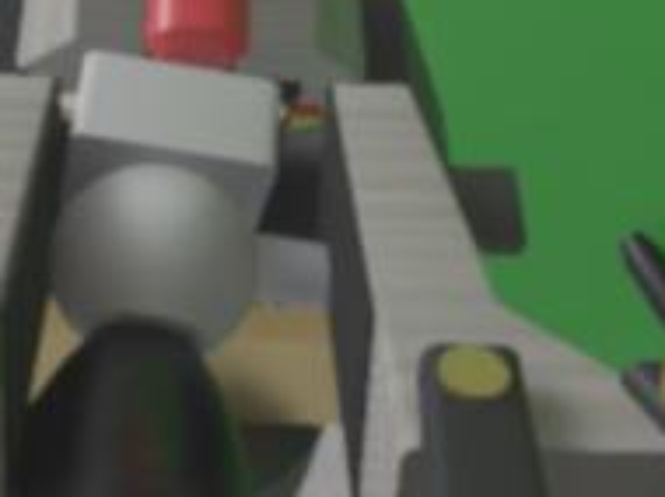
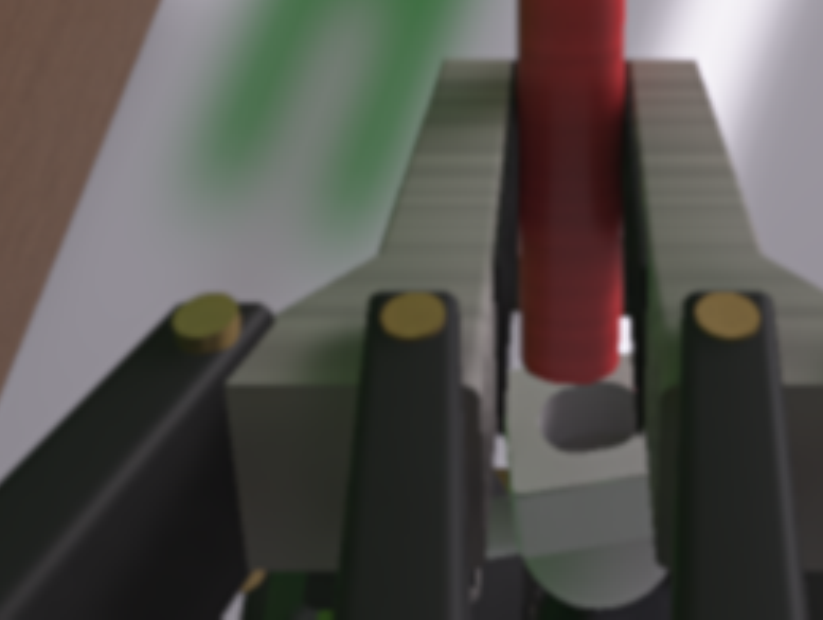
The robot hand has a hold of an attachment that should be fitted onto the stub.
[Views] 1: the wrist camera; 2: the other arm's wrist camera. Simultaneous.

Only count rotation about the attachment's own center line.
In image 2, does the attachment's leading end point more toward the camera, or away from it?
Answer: Toward
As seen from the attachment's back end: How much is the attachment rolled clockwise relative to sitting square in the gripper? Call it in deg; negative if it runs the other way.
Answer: +8
